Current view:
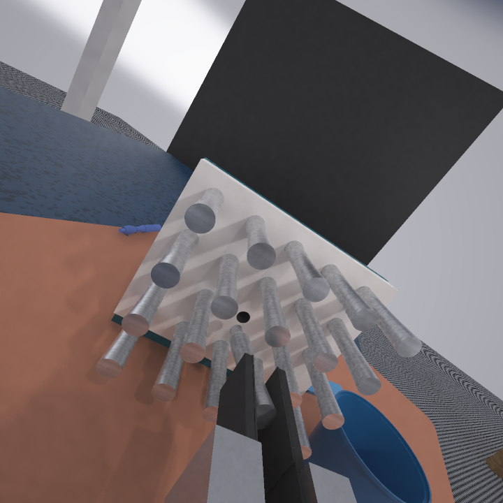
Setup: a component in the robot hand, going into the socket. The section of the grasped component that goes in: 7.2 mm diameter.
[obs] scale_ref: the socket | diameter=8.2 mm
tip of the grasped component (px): (236, 330)
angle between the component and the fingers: 11°
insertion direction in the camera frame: [-0.03, -0.34, 0.94]
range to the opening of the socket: 16.3 cm
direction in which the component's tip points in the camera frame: [-0.21, -0.25, 0.94]
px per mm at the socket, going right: 1.7
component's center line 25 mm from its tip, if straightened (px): (235, 363)
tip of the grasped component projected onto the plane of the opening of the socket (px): (236, 316)
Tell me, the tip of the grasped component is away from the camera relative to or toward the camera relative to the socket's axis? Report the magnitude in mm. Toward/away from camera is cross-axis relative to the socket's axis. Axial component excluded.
toward, 1 mm
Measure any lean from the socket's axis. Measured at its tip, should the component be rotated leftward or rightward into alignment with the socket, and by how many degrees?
Rightward, 10°
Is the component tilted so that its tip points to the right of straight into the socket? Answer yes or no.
no
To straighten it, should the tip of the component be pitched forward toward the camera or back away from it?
The tip should be pitched forward toward the camera.
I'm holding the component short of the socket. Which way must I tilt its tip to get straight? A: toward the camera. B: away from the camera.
A
